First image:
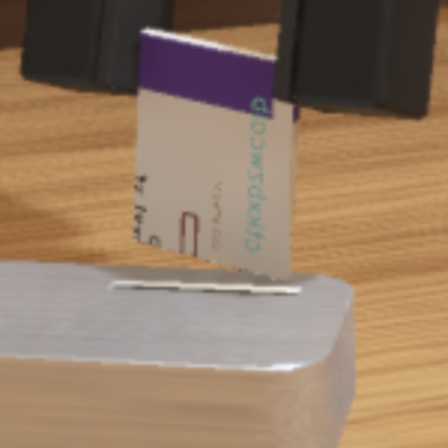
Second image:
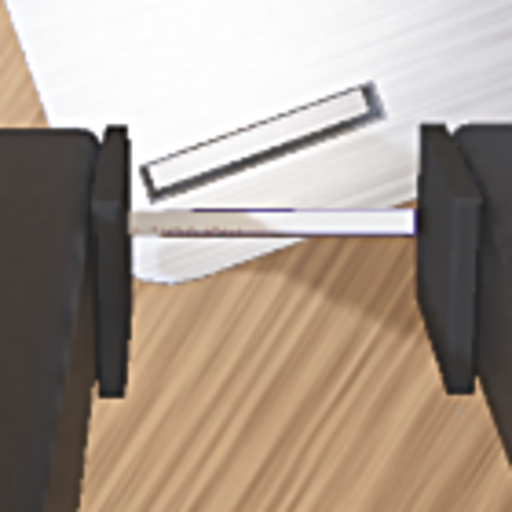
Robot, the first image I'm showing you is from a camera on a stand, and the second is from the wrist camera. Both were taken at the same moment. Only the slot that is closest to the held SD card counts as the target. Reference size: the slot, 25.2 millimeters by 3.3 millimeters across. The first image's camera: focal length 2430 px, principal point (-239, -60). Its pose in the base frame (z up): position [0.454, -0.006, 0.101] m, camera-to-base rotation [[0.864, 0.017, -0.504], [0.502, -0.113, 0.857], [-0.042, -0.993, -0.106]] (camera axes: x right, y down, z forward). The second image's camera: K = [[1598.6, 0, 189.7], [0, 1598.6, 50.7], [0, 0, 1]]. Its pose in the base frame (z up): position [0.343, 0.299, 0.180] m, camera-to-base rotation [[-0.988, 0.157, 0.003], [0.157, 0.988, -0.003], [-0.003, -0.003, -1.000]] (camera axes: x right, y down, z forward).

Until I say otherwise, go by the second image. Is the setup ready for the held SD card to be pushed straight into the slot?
No. Swing the held SD card's back end 8° right and 7° toward the bottom of the picture, pivoting on its leading end. Roll it 20° counterclockwise, as seen from its back end. Shift the held SD card 0.0036 m left and 0.0086 m toward the top of the picture. Then push it straight in.

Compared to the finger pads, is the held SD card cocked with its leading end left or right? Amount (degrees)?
Right, 8°
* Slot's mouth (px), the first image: (203, 287)
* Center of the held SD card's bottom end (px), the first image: (210, 258)
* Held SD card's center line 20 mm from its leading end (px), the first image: (216, 127)
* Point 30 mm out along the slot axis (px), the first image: (198, 74)
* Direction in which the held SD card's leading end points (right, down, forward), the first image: [0.01, 0.96, 0.28]
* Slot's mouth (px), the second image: (262, 142)
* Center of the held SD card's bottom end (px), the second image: (298, 227)
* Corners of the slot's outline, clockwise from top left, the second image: (142, 169), (370, 85), (382, 115), (153, 199)
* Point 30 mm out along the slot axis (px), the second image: (276, 161)
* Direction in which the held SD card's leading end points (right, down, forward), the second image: [0.14, 0.12, 0.98]
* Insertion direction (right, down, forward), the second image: [0.00, 0.00, 1.00]
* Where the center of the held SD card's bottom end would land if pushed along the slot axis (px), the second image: (296, 225)
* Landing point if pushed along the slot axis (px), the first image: (210, 271)

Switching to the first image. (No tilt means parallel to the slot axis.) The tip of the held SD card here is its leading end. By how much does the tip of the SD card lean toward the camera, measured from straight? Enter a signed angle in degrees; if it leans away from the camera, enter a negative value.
-10°

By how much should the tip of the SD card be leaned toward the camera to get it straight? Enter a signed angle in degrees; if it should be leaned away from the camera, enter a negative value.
10°

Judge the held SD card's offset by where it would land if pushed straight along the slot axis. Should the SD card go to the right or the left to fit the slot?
It should go to the left.

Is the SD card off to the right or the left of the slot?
It's off to the right.
